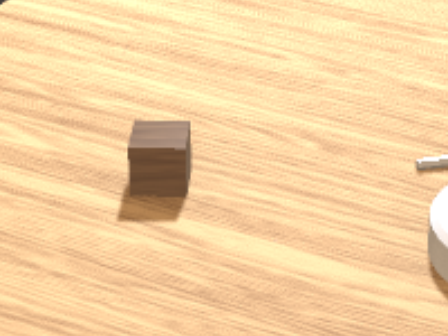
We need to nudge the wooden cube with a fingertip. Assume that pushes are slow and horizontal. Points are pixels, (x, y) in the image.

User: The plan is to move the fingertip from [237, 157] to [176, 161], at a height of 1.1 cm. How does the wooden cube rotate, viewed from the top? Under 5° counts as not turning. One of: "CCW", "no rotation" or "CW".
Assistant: no rotation
